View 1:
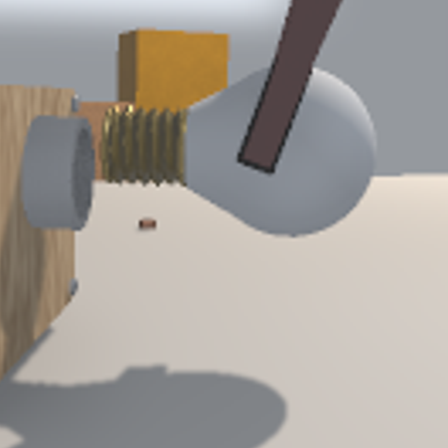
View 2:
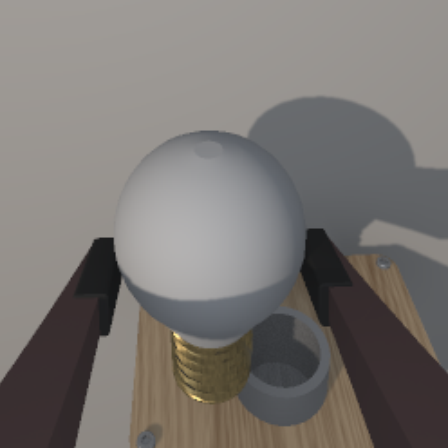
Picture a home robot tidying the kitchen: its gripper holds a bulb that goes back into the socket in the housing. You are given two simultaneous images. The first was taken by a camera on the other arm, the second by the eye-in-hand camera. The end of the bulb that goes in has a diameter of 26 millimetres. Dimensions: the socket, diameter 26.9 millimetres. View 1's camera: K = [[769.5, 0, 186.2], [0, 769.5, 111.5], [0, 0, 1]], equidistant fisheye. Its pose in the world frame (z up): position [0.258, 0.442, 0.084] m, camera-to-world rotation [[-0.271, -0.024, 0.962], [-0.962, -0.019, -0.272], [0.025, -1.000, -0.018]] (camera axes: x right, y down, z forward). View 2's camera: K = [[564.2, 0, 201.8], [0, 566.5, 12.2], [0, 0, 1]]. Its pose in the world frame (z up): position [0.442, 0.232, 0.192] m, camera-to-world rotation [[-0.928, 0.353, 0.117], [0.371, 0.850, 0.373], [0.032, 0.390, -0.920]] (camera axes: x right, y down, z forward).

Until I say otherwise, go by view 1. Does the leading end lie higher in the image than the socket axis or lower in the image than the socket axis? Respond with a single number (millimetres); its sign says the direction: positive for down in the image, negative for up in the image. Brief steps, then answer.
Leading end at (108, 145), socket at (83, 173)
Gap along the axis ≈ 2.8 mm
Pushed straight in, it lands at (99, 144)
Its miss has a component of 29.5 px up in the image
Scale that way ≈ 3.26 px/mm
Offset = 29.5 / 3.26 = 9.0 mm
So: -9.0

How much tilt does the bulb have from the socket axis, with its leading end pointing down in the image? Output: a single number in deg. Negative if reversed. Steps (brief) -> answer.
Leading end at (108, 145)
50 mm back along its center line: (264, 149)
If it were straight, that would be at (264, 149)
The difference has a component of 0.1 px down in the image
At about 3.17 px/mm, that's 0.1 / 3.17 = 0.0 mm
Its tail end leans asin(0.0 / 50) = 0° that way
So: 0

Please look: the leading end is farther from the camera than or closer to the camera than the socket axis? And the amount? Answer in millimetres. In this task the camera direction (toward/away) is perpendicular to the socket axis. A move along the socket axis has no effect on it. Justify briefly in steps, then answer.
View 1: leading end at (108, 145), socket at (83, 173)
View 2: leading end at (211, 366), socket at (280, 348)
Let g be the gap along the axis, d the offset away from view 1's camera, and s the offset downward in view 1
s ≈ -9.1 mm
In view 1 it looks 7.5 mm out along the axis: 0.98 g + 0.21 d = 7.5
In view 2 it looks -21.8 mm across the axis (right is positive): -0.99 d - 0.11 s = -21.8
Solving: g = 2.7 mm, d = 23.0 mm
So: Farther, 23.0 mm
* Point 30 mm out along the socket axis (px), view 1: (185, 177)
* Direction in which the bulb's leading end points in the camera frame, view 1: [-1.00, -0.03, 0.09]
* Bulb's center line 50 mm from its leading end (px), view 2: (210, 249)
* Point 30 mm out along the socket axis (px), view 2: (283, 283)
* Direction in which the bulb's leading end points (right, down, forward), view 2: [0.02, 0.92, 0.39]
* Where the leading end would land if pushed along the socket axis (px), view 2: (211, 371)
